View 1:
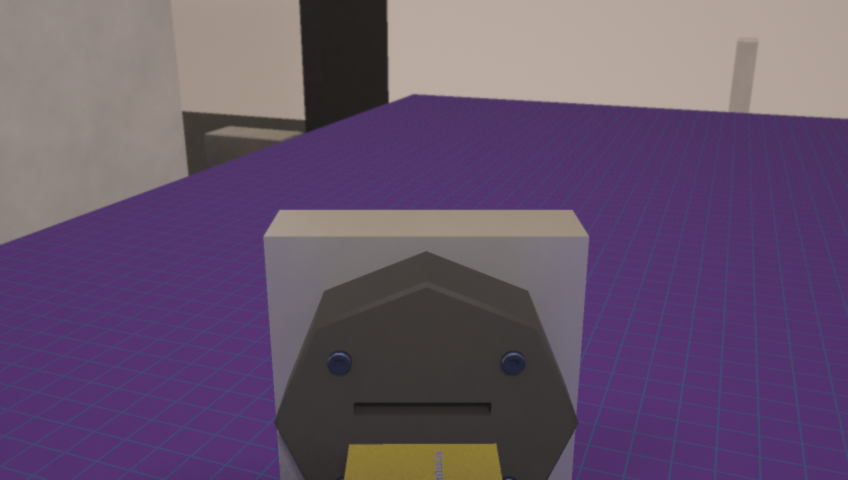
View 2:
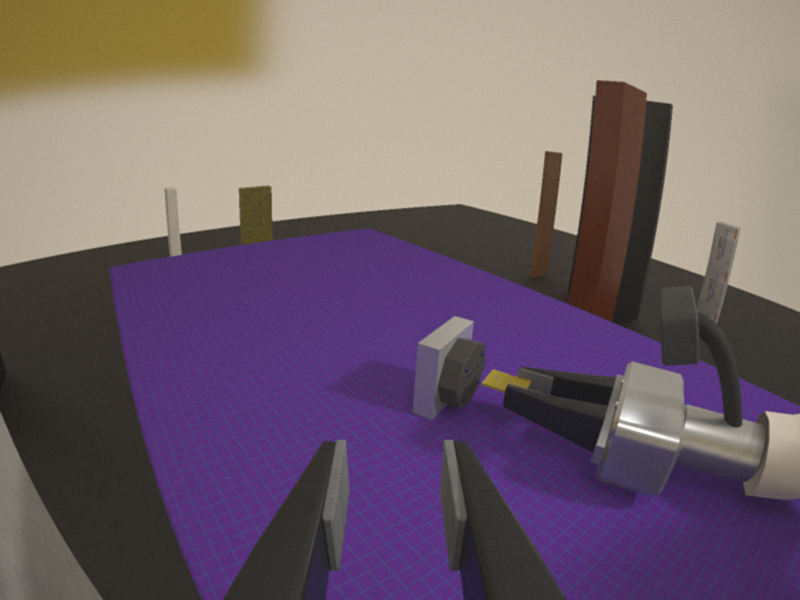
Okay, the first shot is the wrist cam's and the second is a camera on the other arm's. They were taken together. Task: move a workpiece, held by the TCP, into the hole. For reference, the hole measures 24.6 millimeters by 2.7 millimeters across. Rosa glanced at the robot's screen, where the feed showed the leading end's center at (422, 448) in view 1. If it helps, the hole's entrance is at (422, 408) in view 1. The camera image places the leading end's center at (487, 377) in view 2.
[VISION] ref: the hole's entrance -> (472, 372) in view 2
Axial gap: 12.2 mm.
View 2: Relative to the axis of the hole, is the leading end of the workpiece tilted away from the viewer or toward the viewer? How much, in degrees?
Toward, 0.4°
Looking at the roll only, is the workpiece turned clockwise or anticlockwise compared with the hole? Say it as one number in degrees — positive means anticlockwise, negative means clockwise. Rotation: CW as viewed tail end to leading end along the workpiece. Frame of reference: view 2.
0.0
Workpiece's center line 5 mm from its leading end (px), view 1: (422, 467)
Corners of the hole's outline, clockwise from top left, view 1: (353, 402), (491, 402), (491, 415), (353, 415)
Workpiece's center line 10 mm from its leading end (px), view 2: (499, 380)
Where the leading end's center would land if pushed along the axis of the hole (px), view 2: (472, 372)
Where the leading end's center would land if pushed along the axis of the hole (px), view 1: (422, 409)
